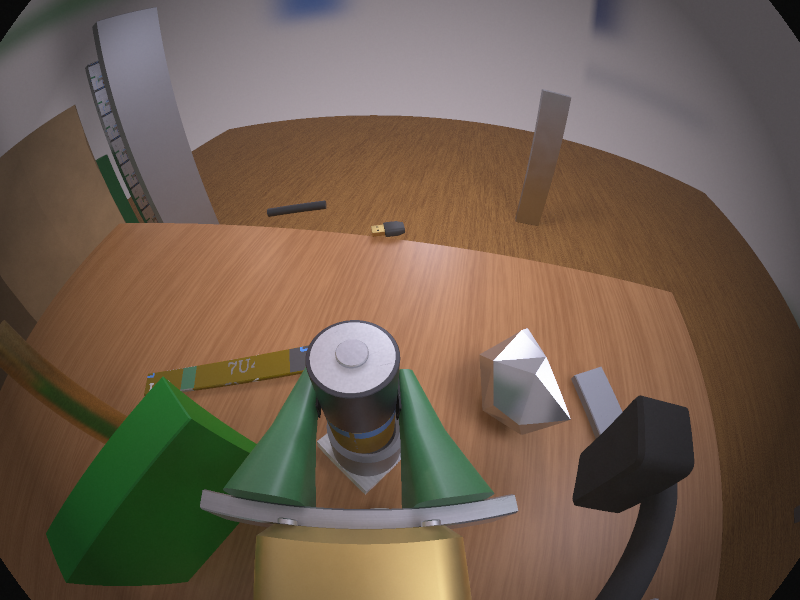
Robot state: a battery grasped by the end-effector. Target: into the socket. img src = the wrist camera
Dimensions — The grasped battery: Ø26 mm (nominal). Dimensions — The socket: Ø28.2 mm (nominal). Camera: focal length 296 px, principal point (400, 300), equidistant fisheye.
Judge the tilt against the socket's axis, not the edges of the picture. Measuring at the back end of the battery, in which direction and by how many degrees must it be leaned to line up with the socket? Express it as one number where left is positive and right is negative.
-3°
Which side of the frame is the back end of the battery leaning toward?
Left
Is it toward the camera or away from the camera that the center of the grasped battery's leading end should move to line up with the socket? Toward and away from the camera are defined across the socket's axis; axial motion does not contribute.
Away
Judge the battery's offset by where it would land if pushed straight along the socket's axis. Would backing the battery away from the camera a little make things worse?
No
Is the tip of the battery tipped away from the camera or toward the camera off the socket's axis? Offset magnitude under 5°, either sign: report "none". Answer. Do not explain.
none
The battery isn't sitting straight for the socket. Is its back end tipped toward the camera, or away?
Toward
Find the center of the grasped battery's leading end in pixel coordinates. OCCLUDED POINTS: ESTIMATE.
(362, 424)
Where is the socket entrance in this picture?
(366, 425)
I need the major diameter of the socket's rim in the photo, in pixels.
60 px
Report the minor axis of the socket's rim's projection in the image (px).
53 px
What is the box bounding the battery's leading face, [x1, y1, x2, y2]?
[331, 396, 394, 453]
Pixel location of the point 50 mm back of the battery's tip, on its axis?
(352, 354)
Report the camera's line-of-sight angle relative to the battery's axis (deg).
22°
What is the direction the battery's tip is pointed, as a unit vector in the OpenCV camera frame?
[-0.05, 0.72, 0.70]
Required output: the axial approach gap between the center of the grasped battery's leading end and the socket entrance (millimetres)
17.5 mm
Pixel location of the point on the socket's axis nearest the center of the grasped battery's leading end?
(366, 409)
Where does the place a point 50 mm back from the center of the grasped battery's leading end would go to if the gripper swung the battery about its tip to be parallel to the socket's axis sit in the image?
(361, 349)
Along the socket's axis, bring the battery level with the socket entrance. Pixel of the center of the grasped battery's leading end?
(363, 439)
